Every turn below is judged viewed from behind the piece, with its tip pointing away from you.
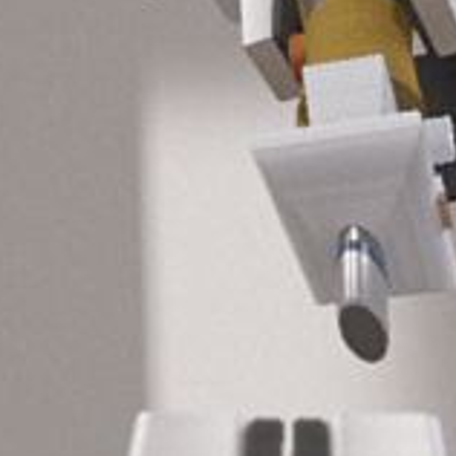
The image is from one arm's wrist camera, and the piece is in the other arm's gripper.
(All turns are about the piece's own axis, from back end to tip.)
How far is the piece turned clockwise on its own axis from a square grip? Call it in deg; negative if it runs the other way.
-10
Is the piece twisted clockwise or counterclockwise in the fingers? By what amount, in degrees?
Counterclockwise, 10 degrees
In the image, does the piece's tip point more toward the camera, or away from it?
Toward
